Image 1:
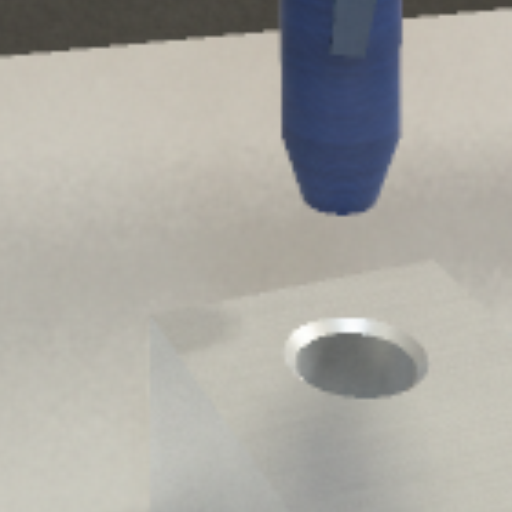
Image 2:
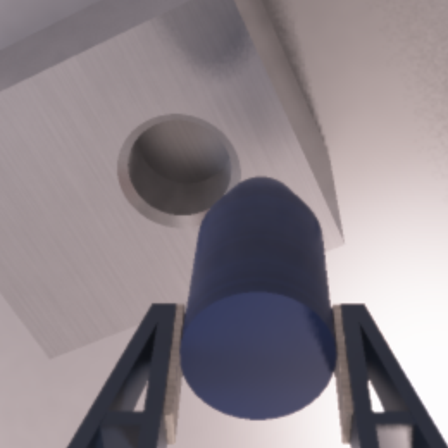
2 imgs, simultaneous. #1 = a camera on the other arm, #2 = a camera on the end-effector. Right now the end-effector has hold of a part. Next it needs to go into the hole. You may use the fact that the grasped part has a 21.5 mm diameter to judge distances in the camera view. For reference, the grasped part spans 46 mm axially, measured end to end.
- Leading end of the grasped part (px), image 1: [339, 196]
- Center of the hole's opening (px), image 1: [356, 356]
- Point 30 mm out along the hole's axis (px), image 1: [361, 207]
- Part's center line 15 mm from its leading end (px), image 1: [340, 123]
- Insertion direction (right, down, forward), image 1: [0.02, 0.95, 0.30]
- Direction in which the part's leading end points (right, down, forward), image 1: [0.05, 0.95, 0.31]
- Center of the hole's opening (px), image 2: [179, 173]
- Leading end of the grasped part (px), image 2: [261, 211]
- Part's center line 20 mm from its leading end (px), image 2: [259, 264]
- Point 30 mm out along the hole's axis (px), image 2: [165, 243]
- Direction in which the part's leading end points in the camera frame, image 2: [0.01, -0.53, 0.85]
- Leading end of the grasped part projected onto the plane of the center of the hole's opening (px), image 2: [260, 160]
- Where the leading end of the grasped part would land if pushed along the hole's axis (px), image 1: [336, 305]
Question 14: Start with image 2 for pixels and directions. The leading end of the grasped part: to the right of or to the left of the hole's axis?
Right
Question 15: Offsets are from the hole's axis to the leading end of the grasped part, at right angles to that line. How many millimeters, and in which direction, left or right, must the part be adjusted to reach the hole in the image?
17 mm, left
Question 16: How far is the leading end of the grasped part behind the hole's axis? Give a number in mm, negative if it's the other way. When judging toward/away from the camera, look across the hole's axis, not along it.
-5
